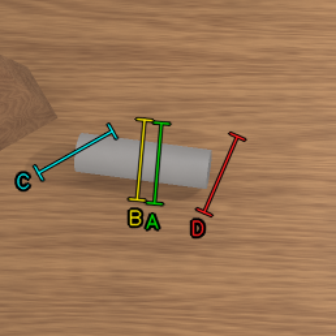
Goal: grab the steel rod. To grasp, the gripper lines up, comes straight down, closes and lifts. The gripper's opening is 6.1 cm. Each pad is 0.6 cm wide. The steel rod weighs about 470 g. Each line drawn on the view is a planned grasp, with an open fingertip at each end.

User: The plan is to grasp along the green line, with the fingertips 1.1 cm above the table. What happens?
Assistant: It's held firmly, and lifts cleanly.
